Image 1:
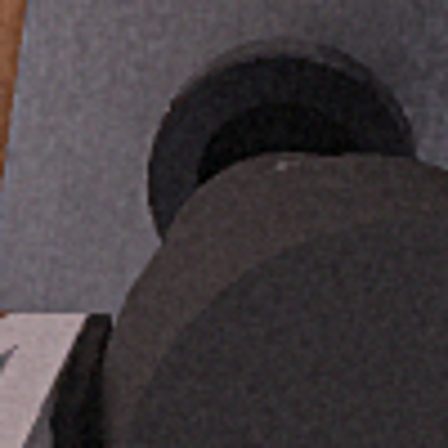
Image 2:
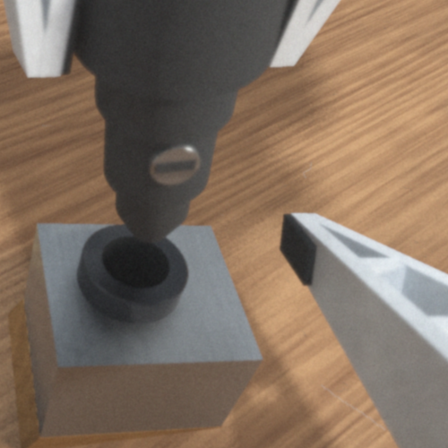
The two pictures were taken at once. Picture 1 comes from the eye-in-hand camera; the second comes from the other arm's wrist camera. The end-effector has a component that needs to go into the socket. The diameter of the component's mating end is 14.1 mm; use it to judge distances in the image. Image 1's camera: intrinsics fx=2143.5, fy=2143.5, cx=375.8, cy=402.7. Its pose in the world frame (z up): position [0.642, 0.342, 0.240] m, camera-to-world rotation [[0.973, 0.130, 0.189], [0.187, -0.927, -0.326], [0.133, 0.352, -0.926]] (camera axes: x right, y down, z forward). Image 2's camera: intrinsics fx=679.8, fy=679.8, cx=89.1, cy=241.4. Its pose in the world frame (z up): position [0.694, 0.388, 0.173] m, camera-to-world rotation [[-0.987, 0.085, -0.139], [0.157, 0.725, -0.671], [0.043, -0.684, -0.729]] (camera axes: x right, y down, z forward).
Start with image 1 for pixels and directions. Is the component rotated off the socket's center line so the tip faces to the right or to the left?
Left

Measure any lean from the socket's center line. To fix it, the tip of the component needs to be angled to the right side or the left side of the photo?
It needs to be angled to the right side.

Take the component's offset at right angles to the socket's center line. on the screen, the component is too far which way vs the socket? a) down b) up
a

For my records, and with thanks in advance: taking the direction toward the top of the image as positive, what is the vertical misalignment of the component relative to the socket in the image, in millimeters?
-1 mm

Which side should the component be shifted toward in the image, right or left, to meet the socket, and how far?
Right, 2 mm

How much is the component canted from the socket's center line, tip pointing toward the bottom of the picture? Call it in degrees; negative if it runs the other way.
1

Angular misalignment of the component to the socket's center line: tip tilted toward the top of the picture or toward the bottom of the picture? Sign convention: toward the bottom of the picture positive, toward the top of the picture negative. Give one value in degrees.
1
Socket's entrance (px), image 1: (282, 188)
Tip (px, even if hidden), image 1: (258, 228)
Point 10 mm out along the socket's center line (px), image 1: (277, 218)
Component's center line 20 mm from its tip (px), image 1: (295, 297)
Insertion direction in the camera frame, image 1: [0.00, -0.33, 0.94]
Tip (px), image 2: (149, 229)
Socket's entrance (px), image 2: (135, 261)
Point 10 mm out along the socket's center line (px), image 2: (147, 227)
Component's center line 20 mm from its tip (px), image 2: (157, 154)
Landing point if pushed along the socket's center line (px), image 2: (140, 255)
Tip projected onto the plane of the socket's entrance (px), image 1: (263, 204)
